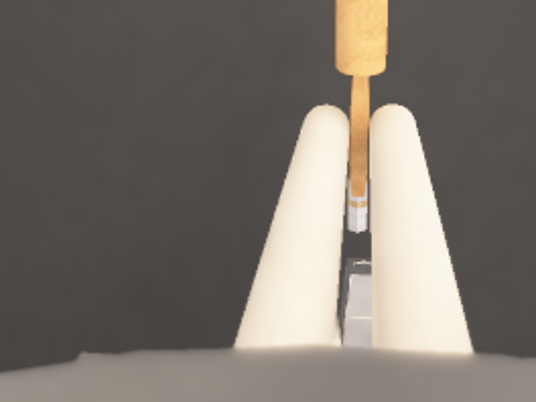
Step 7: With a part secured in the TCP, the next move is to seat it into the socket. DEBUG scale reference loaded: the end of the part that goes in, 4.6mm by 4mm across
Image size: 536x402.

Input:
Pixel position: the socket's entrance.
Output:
[365, 266]

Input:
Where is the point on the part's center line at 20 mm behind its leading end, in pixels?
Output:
[358, 147]

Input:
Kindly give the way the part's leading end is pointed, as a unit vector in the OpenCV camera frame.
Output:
[-0.02, 0.91, 0.42]

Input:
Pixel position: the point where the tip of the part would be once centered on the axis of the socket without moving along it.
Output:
[370, 225]

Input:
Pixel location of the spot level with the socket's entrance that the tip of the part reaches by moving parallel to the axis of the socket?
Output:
[352, 268]

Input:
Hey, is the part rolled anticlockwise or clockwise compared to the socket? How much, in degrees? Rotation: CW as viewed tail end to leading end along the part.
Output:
Hard to tell from this view: probably between 17.0° clockwise and 27.0° anticlockwise. I'd look again from closer, or from another side.

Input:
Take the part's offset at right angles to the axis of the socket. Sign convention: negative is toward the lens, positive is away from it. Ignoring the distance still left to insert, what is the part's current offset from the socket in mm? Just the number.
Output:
-1.7

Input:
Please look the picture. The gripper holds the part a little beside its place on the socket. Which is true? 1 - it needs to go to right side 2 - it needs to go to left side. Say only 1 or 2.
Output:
1

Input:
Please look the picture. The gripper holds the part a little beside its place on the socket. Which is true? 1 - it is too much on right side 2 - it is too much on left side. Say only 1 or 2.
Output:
2

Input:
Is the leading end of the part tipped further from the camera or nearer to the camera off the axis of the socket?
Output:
further

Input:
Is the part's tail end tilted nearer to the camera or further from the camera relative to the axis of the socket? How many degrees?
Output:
13.3° nearer

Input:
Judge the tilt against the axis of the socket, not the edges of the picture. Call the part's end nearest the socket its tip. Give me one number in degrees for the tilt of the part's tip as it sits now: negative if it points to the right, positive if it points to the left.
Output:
-4.4°
